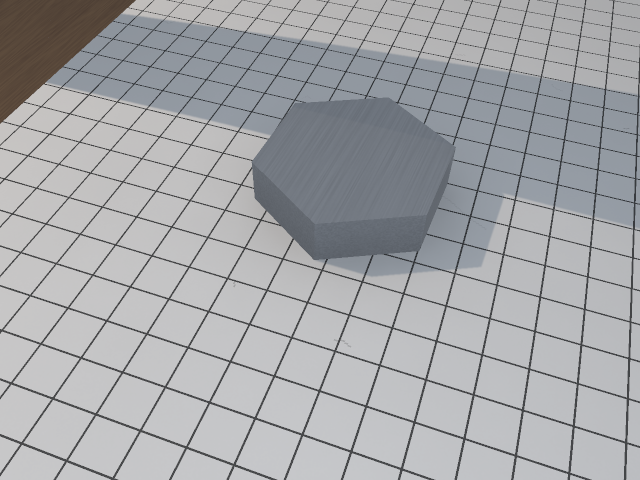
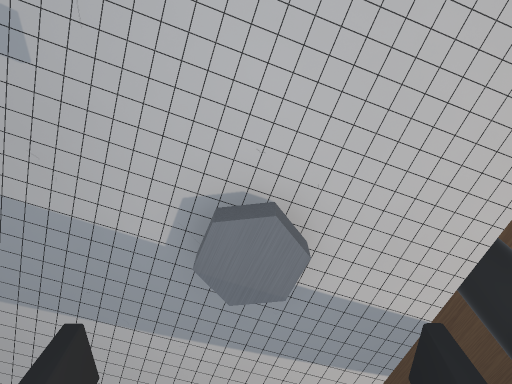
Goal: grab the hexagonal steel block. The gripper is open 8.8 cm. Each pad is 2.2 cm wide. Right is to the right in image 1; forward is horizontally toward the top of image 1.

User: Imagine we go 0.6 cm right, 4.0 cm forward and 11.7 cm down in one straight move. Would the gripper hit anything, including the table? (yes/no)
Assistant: no
